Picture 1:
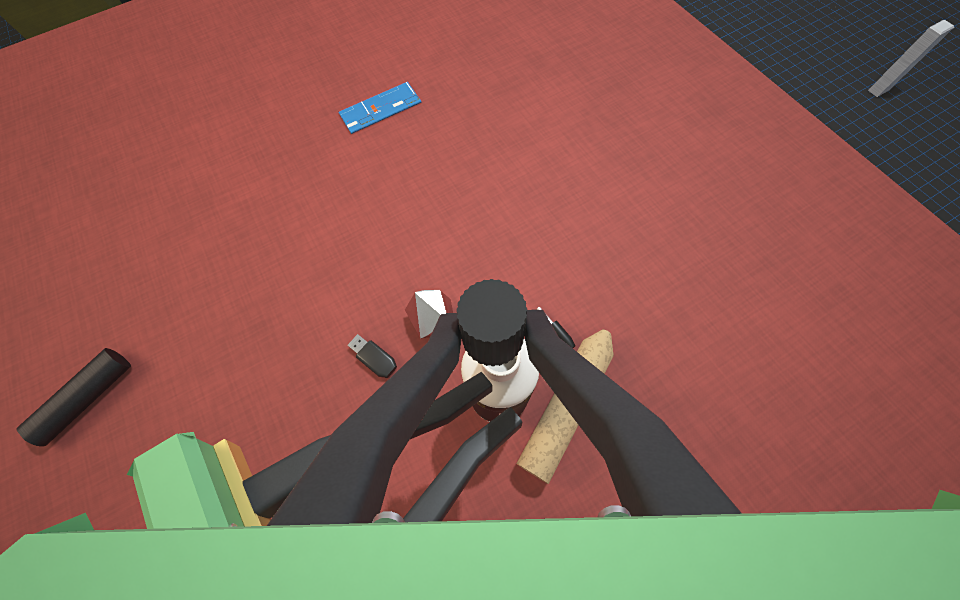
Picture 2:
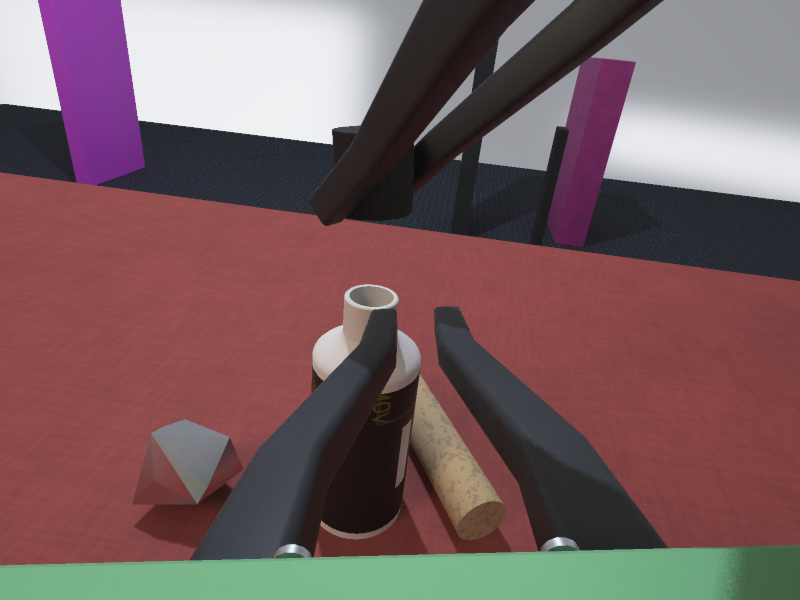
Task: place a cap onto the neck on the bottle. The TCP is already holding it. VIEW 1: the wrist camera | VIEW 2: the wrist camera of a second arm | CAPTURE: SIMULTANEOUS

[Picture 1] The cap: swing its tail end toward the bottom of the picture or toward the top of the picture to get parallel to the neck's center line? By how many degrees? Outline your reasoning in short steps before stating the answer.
Lower end at (492, 337)
20 mm back along its center line: (492, 317)
If it were straight, that would be at (492, 321)
The difference has a component of 4.5 px toward the top of the picture
At about 2.39 px/mm, that's 4.5 / 2.39 = 1.9 mm
Its tail end leans asin(1.9 / 20) = 5° that way, so its lower end points toward the bottom of the picture
Answer: 5 degrees down
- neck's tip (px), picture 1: (500, 355)
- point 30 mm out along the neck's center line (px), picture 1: (501, 338)
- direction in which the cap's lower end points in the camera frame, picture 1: [0.05, 0.46, 0.89]
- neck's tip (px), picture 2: (371, 296)
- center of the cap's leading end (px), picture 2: (374, 210)
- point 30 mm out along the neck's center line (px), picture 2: (377, 223)
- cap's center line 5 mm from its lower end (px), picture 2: (373, 196)
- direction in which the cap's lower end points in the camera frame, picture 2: [-0.01, 0.91, 0.42]
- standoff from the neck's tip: 35.9 mm
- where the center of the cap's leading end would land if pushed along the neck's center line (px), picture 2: (367, 300)
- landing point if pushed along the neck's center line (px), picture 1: (493, 357)
